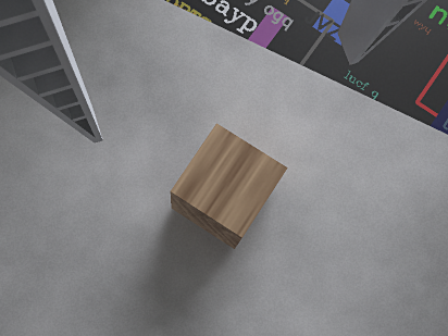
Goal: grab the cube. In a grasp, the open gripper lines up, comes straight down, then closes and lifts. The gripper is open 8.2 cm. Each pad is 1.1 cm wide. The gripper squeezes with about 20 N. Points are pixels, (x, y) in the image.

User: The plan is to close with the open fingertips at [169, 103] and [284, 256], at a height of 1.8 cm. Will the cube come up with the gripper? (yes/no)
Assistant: yes
